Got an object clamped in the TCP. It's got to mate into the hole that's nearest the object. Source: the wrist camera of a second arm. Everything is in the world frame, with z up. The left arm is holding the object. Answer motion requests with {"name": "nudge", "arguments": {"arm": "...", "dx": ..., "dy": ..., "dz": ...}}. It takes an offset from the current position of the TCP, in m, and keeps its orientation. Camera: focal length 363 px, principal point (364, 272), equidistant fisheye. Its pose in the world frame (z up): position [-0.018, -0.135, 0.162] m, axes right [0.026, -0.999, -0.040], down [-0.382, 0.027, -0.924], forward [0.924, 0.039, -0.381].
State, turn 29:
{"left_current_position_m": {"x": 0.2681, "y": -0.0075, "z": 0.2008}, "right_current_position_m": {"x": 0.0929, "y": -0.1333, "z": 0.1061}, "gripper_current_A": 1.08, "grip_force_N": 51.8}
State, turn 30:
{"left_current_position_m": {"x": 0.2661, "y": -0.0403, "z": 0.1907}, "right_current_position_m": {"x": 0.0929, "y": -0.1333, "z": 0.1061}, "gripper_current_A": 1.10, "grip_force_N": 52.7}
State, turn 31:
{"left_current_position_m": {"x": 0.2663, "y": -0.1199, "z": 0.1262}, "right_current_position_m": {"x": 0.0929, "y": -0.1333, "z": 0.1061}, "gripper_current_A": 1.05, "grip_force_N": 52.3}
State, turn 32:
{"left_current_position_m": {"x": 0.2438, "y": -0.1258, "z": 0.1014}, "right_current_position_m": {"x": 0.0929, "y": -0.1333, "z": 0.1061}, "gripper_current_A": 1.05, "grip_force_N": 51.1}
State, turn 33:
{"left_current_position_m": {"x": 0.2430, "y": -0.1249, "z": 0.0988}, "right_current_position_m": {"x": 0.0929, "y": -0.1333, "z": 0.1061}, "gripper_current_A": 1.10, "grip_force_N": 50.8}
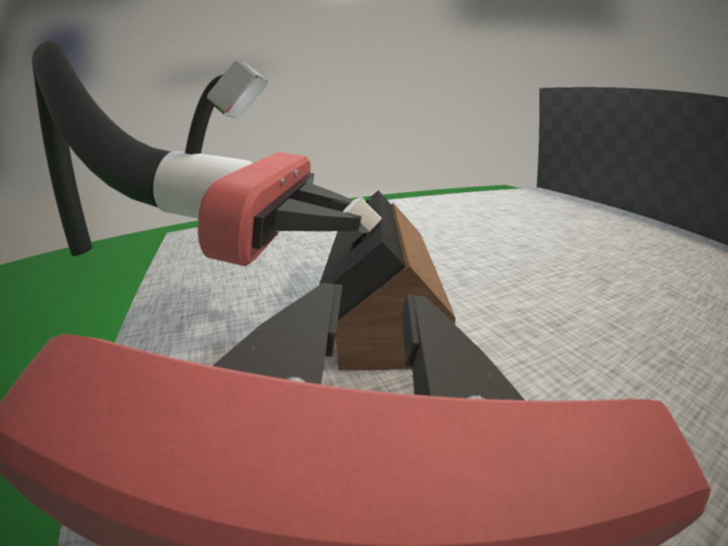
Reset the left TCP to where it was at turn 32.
{"name": "nudge", "arguments": {"arm": "left", "dx": 0.0008, "dy": -0.0009, "dz": 0.0026}}
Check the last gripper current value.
1.10 A
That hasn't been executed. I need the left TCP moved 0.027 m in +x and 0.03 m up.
{"name": "nudge", "arguments": {"arm": "left", "dx": 0.0270, "dy": 0.0000, "dz": 0.0300}}
